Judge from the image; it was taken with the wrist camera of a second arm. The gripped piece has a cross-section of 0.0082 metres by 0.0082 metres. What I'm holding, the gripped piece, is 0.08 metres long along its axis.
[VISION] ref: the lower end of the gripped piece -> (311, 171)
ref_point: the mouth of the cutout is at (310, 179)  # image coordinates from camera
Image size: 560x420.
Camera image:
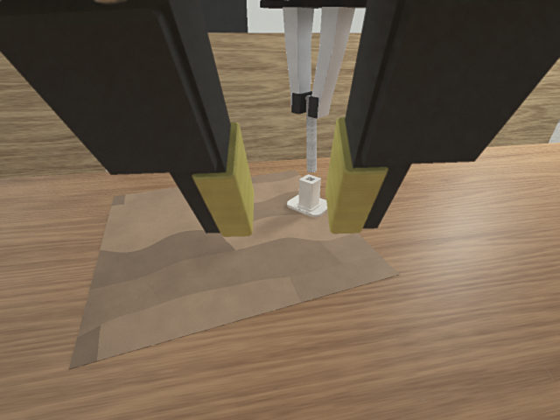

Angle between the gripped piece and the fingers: 6°
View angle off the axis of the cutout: 65°
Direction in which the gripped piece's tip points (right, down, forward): [0.06, 0.88, 0.47]
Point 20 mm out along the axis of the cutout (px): (311, 162)
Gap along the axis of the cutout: 11.0 mm
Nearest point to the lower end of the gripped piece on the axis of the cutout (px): (310, 170)
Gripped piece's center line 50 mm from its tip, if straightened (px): (314, 126)
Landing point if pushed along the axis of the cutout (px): (311, 180)
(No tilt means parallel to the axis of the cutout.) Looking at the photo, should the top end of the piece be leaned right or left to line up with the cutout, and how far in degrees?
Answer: Right, 3°
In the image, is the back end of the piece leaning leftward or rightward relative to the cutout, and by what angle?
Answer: Leftward, 3°
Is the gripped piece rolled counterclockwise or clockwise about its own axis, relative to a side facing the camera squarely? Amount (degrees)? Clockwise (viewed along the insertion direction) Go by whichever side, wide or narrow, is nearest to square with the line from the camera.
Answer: Hard to tell from this view: somewhere between 83° clockwise and 20° clockwise. I'd look again from closer, or from another side.
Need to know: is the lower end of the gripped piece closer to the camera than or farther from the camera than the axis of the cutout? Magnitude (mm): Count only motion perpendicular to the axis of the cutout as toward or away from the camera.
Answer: Unclear from this view: somewhere between 11.0 mm closer and 0.0 mm. A closer look or another angle would help.
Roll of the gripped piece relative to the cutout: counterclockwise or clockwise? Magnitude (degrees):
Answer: Unclear from this view: somewhere between 31° clockwise and 33° counterclockwise. I'd look again from closer, or from another side.
